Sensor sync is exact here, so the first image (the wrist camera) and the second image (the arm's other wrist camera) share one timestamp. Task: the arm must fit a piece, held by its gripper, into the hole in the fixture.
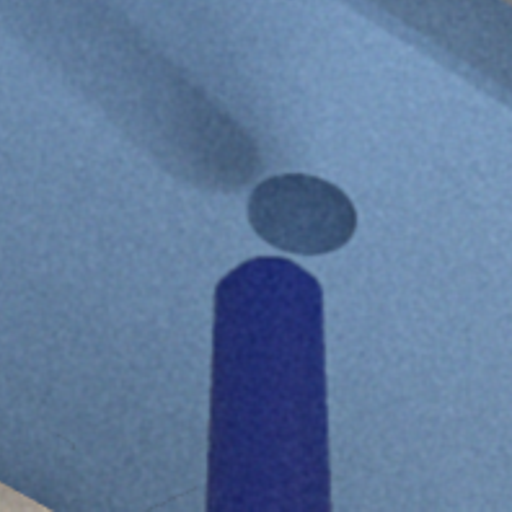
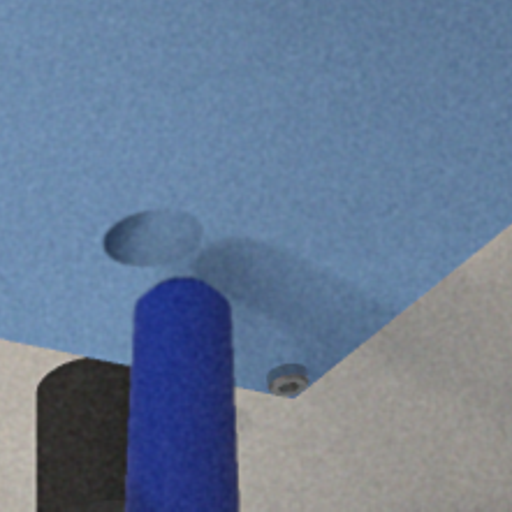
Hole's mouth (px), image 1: (301, 215)
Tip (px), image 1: (268, 279)
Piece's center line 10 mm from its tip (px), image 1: (268, 407)
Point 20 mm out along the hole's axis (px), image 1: (276, 453)
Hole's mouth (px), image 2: (153, 238)
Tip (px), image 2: (182, 297)
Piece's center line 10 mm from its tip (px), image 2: (182, 413)
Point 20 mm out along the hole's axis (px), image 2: (175, 476)
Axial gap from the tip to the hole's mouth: 6 mm
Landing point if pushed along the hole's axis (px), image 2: (175, 233)
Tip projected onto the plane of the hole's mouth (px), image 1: (276, 215)
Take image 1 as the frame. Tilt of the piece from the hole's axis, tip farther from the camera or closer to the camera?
Closer
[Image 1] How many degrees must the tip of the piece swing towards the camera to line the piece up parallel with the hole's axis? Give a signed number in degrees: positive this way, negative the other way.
-5
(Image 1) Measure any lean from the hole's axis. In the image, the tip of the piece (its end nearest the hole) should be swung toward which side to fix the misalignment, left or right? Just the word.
right
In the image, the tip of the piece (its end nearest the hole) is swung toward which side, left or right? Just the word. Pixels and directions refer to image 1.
left
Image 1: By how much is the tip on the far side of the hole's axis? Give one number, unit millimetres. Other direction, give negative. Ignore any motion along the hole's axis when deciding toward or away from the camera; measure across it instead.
1
